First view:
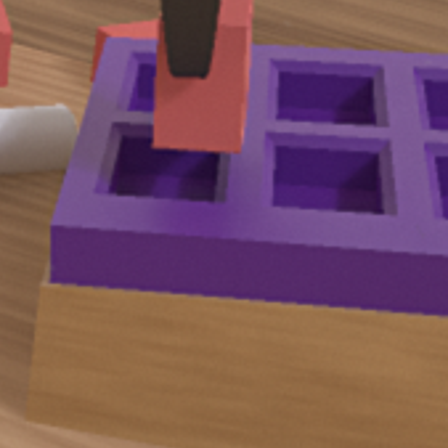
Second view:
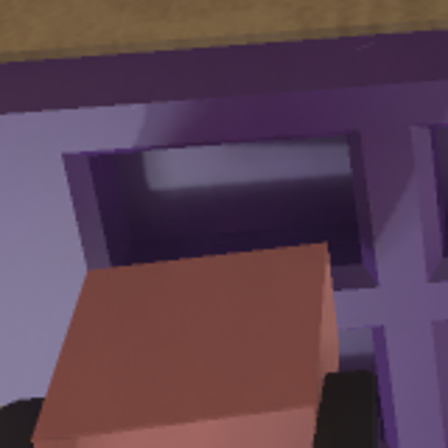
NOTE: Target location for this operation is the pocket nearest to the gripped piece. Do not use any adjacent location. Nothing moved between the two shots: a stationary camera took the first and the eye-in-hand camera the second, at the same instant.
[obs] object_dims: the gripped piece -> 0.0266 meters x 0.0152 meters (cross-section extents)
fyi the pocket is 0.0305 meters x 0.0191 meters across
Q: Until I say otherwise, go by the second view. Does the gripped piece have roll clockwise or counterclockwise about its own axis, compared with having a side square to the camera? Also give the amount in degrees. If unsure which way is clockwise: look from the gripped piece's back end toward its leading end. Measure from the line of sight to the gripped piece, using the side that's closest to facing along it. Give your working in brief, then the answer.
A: Across its leading end, its midline runs from (98, 322) to (333, 294)
Square to the camera, that would run from (97, 297) to (332, 318)
So it's rolled about 15° counterclockwise
So: Counterclockwise, 15°
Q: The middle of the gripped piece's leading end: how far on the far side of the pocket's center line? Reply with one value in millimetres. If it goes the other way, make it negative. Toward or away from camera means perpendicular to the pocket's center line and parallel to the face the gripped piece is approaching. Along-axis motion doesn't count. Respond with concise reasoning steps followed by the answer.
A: The second view: leading end at (217, 308), pocket at (225, 222)
The first view: leading end at (201, 127), pocket at (166, 160)
Let g be the gap along the axis, d the offset away from the second view's camera, and s the offset to the right in the second view
s ≈ 1.8 mm
In the second view it looks 9.1 mm out along the axis: 0.65 g + 0.76 d - 0.01 s = 9.1
In the first view it looks 6.3 mm out along the axis: 0.92 g - 0.16 d + 0.36 s = 6.3
Solving: g = 7.2 mm, d = 5.9 mm
So: 5.9
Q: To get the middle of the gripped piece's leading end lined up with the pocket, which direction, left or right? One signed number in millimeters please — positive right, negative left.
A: -1.8
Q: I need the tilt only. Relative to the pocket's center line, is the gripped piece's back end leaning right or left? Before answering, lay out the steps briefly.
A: Leading end at (217, 308)
10 mm back along its center line: (204, 376)
If it were straight, that would be at (198, 377)
The difference has a component of 6.2 px right
At about 9.37 px/mm, that's 6.2 / 9.37 = 0.7 mm
Its back end leans asin(0.7 / 10) = 4° that way, so its leading end points left
So: Right
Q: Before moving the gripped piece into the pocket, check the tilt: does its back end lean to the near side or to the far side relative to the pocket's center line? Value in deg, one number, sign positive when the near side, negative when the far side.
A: 2
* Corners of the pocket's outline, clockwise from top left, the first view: (121, 126), (222, 132), (214, 197), (105, 190)
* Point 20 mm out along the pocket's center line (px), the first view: (170, 58)
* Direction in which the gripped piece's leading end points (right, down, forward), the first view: [0.01, 0.96, 0.29]
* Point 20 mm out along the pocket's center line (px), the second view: (187, 352)
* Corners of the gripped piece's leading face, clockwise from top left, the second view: (87, 269), (327, 241), (339, 345), (108, 374)
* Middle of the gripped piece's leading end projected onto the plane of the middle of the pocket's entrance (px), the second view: (229, 264)
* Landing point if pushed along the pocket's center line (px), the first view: (200, 163)
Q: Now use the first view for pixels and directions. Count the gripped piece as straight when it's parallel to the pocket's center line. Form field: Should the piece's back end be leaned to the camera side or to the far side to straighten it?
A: The back end should be leaned 4° to the camera side.
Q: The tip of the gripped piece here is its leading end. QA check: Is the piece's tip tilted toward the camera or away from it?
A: The tip is tilted 4° toward the camera.
